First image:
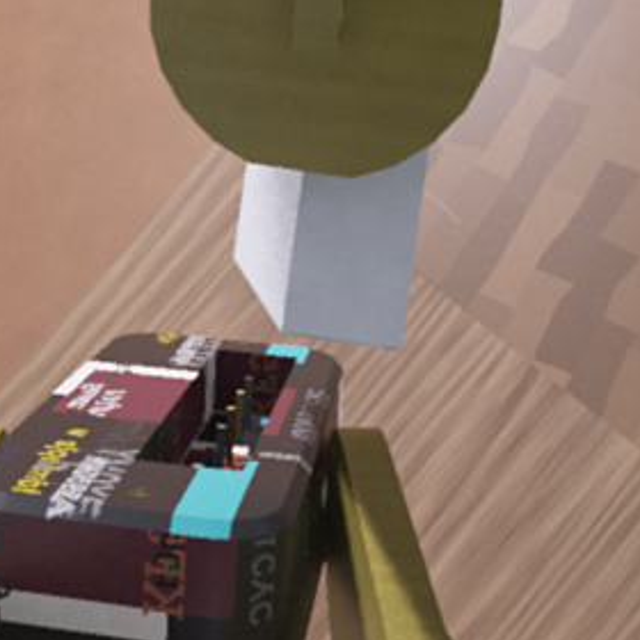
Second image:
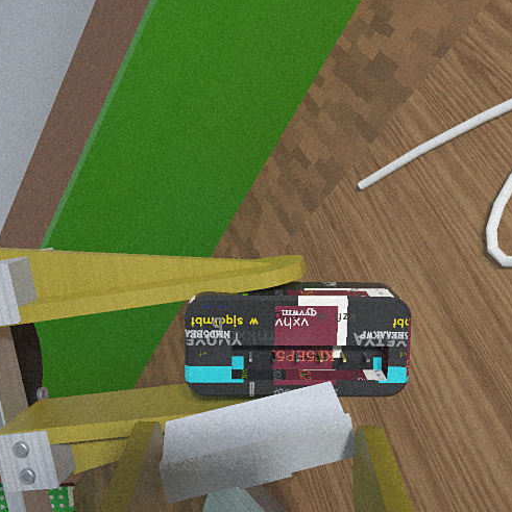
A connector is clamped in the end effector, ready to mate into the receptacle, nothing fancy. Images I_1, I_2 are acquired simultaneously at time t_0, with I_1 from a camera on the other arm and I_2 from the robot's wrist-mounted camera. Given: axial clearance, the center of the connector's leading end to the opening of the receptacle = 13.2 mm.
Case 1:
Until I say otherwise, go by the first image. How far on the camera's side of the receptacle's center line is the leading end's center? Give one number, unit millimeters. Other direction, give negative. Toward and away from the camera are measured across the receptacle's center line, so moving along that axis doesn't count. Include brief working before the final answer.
The first image: leading end at (303, 298), receptacle at (227, 401)
The second image: leading end at (252, 416), receptacle at (310, 362)
Let g be the gap along the axis, d the offset away from the first image's camera, and s the offset to the right in the first image
s ≈ 6.3 mm
In the first image it looks 8.5 mm out along the axis: 0.96 g + 0.27 d - 0.01 s = 8.5
In the second image it looks -16.4 mm across the axis (right is positive): 0.99 d - 0.17 s = -16.4
Solving: g = 13.3 mm, d = -15.5 mm
So: 15.5
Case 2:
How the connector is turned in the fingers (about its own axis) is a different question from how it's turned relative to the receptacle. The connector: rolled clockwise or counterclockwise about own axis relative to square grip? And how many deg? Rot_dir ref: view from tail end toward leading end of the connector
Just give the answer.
counterclockwise, 13°
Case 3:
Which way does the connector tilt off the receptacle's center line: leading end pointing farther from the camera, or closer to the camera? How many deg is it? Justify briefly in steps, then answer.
Leading end at (303, 298)
10 mm back along its center line: (320, 179)
If it were straight, that would be at (309, 178)
The difference has a component of 0.8 px farther from the camera
At about 1.41 px/mm, that's 0.8 / 1.41 = 0.6 mm
Its tail end leans asin(0.6 / 10) = 3° that way, so its leading end points closer to the camera
So: closer, 3°
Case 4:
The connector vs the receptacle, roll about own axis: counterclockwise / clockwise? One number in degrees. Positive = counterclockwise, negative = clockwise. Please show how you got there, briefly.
Across its leading end, its midline runs from (252, 291) to (353, 306)
Matched to the receptacle, that would run from (253, 289) to (354, 307)
So it's rolled about 13° counterclockwise
So: 13
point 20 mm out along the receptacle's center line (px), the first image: (237, 189)
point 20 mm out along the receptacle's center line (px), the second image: (319, 395)
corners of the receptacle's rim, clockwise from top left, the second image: (231, 345), (388, 345), (387, 380), (231, 379)
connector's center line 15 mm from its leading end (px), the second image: (258, 454)
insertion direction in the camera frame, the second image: [-0.03, -0.13, 0.99]
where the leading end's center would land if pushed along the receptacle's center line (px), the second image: (251, 393)
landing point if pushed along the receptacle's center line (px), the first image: (295, 458)
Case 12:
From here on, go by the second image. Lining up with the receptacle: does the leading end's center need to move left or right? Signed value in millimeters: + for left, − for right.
-15.8
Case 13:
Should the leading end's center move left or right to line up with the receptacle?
right
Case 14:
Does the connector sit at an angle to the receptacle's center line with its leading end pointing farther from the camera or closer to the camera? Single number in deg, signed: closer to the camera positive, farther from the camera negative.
5
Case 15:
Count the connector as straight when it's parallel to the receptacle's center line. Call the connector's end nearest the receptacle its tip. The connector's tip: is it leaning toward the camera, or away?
toward
